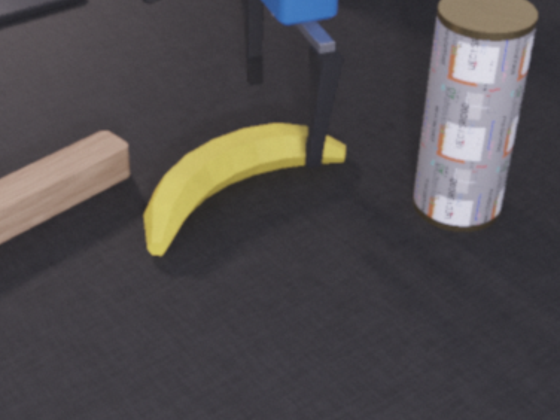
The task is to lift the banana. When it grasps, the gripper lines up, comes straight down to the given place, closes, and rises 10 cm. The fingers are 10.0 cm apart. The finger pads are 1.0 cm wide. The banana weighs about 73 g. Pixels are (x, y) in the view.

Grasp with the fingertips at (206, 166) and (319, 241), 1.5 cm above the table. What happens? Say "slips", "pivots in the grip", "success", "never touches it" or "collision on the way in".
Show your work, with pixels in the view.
Way in: a finger hits the banana at (210, 148).
Answer: collision on the way in
